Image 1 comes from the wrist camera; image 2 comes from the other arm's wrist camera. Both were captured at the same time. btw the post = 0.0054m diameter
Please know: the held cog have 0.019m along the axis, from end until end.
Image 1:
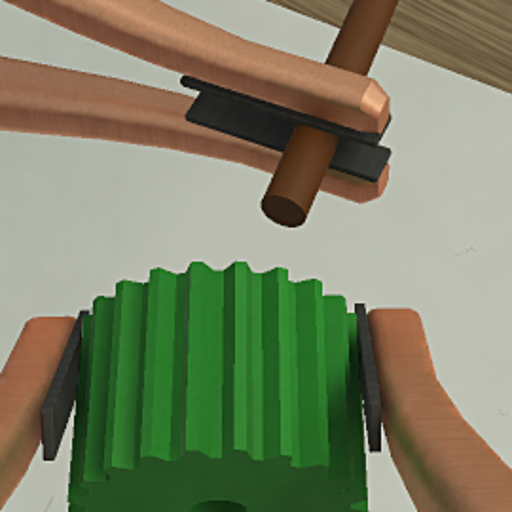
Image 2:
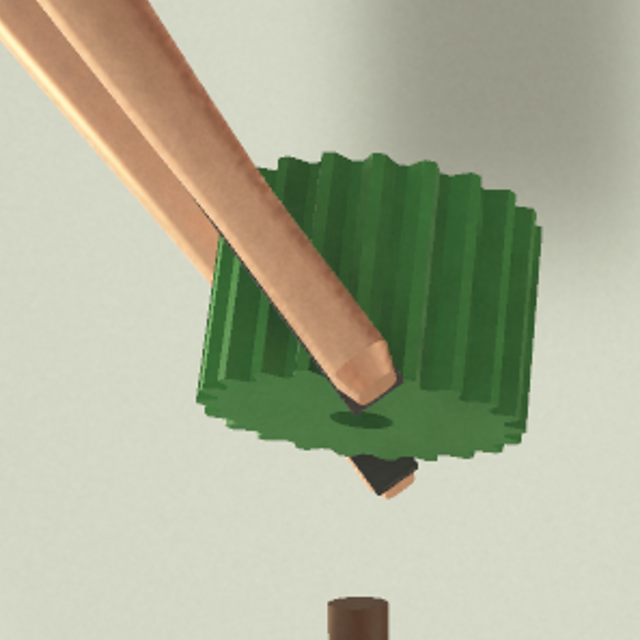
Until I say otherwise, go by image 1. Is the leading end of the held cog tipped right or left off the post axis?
Left

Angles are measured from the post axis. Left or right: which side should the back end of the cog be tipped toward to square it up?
Left

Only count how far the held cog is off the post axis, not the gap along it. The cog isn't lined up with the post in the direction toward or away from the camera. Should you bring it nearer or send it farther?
Nearer

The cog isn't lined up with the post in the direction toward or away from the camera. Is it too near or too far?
Too far
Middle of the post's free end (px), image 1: (283, 211)
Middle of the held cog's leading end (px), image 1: (220, 331)
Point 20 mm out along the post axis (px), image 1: (216, 361)
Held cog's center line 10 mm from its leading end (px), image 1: (219, 423)
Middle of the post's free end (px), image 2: (358, 602)
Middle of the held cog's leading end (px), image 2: (361, 420)
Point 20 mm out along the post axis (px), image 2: (356, 377)
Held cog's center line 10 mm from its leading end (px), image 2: (373, 311)
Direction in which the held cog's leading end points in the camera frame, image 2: [-0.09, 0.96, -0.28]
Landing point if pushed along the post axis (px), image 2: (362, 605)
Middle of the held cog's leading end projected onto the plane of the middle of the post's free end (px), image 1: (274, 211)
